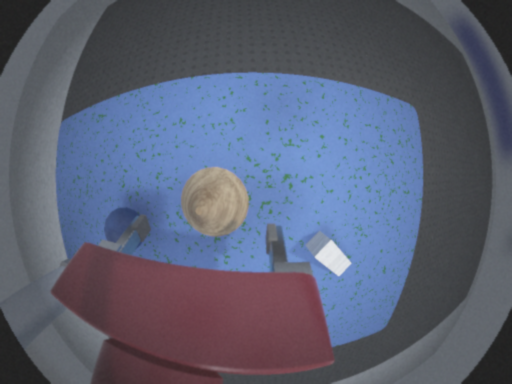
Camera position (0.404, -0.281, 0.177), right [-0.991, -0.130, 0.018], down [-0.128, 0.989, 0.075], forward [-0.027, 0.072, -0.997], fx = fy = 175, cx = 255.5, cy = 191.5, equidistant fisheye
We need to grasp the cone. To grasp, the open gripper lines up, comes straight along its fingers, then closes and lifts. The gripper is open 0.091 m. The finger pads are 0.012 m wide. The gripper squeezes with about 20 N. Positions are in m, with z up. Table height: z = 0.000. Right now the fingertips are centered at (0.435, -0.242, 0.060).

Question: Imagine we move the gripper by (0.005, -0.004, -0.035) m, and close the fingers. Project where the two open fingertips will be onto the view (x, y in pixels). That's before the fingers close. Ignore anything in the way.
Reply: (164, 209) and (258, 214)

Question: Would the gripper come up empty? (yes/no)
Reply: yes

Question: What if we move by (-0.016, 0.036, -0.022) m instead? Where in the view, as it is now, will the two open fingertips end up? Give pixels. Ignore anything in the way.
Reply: (177, 257) and (276, 264)

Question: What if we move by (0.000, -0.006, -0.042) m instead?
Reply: (171, 207) and (263, 211)

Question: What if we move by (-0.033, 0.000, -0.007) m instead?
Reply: (189, 228) and (308, 232)

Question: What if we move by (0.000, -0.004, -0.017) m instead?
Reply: (159, 213) and (265, 219)
